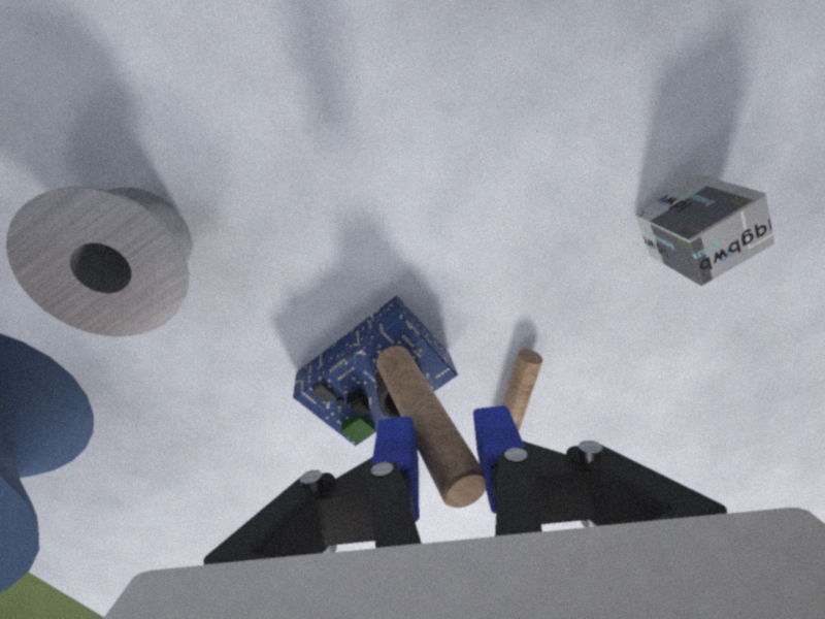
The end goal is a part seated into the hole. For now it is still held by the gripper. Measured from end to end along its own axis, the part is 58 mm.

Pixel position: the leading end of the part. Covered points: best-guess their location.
x=392, y=359
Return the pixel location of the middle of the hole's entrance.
x=404, y=401
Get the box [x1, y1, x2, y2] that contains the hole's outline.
[385, 386, 422, 416]
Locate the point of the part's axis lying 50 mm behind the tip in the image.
x=453, y=467
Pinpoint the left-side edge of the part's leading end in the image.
x=378, y=364
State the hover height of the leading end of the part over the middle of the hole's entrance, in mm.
8 mm
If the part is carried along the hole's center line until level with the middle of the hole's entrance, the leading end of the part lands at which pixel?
x=390, y=347
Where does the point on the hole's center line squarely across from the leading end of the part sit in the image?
x=407, y=415
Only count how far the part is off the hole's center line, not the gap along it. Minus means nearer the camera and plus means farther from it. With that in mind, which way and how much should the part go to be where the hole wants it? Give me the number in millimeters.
+26 mm
